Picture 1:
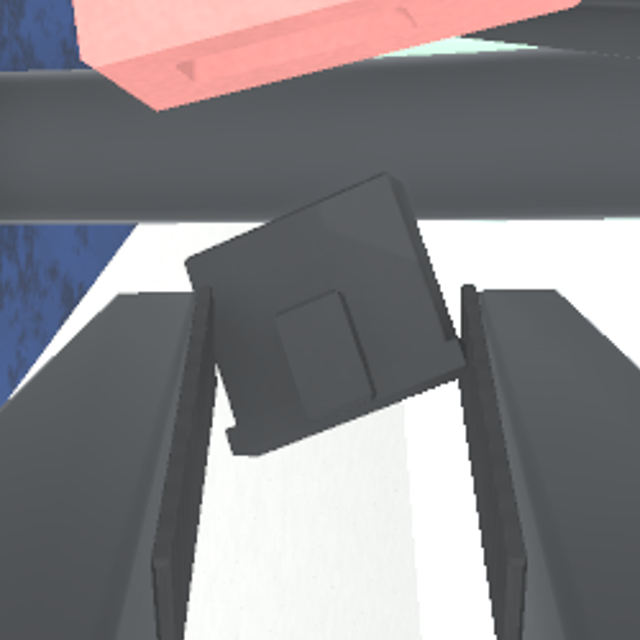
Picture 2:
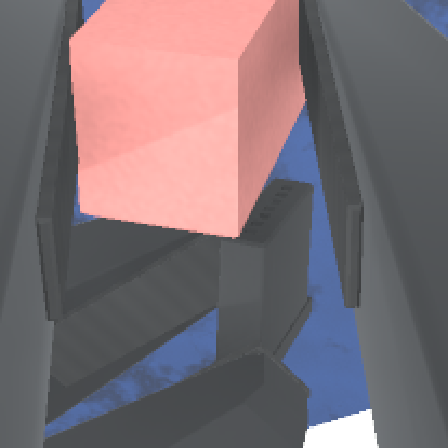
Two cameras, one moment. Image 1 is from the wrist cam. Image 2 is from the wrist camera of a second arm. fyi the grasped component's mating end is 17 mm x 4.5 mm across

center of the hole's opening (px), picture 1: (295, 46)
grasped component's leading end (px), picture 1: (292, 220)
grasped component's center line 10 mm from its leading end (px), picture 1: (334, 345)
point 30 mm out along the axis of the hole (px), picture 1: (360, 452)
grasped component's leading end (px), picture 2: (269, 208)
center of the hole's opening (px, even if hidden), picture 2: (224, 114)
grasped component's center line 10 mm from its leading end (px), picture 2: (265, 300)
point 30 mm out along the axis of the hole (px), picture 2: (226, 370)
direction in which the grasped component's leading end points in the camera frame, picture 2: [0.03, -0.97, -0.26]
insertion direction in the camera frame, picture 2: [-0.01, -0.91, -0.41]
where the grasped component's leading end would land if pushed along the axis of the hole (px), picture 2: (270, 103)
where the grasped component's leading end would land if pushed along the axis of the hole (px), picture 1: (268, 70)

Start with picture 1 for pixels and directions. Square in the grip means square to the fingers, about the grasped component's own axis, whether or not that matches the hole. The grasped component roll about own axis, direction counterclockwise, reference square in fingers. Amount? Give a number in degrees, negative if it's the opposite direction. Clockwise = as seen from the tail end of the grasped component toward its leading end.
20

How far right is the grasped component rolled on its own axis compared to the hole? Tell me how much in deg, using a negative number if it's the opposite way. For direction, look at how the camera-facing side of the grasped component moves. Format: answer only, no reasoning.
-3

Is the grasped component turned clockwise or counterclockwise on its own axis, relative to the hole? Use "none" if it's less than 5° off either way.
none

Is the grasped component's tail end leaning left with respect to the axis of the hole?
no

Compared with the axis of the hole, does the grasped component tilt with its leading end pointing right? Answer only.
no

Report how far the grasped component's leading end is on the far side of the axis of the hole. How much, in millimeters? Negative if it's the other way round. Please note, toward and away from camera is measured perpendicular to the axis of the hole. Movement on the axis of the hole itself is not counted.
4

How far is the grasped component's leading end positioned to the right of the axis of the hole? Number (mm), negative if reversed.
-2

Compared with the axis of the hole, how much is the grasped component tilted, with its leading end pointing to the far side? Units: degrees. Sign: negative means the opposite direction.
2

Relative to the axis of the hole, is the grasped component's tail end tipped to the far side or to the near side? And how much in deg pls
near side, 2°
